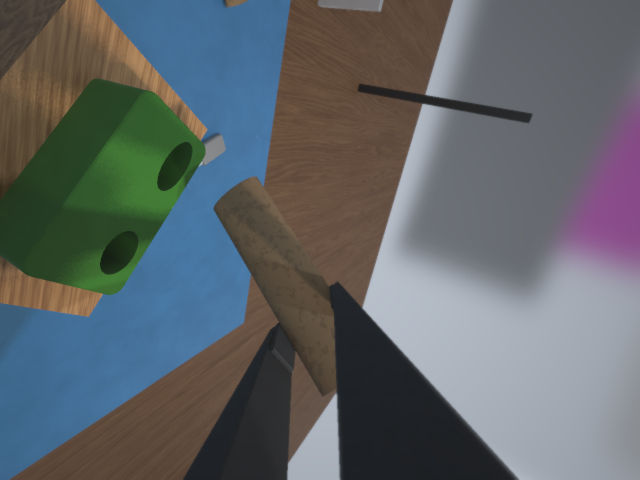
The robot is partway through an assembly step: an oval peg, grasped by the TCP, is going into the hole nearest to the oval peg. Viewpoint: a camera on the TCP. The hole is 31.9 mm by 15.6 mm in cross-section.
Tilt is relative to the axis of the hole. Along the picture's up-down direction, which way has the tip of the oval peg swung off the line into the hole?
Upward
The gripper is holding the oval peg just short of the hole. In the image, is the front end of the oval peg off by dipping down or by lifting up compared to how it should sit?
up
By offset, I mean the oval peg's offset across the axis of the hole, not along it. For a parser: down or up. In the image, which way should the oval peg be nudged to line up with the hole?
up
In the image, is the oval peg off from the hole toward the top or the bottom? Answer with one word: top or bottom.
bottom
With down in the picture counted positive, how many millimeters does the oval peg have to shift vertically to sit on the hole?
-2.7 mm
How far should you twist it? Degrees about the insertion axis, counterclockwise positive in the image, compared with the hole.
-9.6
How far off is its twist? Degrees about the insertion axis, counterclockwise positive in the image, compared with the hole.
+9.6
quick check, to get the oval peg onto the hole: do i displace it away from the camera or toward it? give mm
toward the camera, 2.5 mm
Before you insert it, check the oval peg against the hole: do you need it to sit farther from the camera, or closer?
Closer
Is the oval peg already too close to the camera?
No
